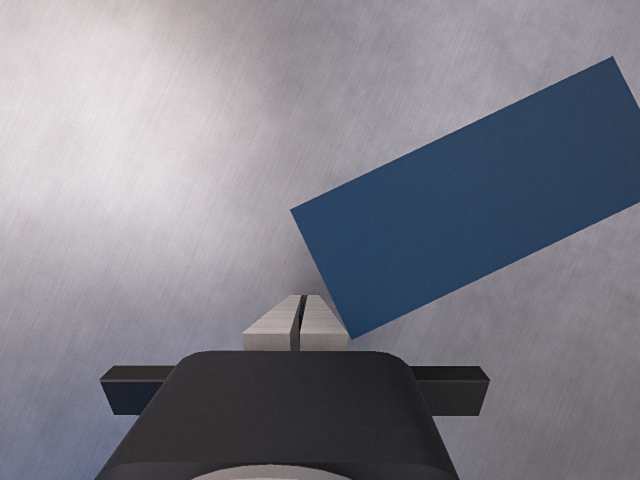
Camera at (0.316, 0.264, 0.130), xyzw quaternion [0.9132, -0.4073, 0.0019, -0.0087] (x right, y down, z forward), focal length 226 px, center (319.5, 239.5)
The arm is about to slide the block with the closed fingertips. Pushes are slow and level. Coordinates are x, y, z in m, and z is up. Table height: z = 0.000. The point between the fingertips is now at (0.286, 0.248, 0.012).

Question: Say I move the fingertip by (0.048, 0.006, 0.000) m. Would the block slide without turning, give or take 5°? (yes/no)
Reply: no

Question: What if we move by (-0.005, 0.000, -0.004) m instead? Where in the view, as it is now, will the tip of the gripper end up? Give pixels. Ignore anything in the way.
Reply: (298, 312)
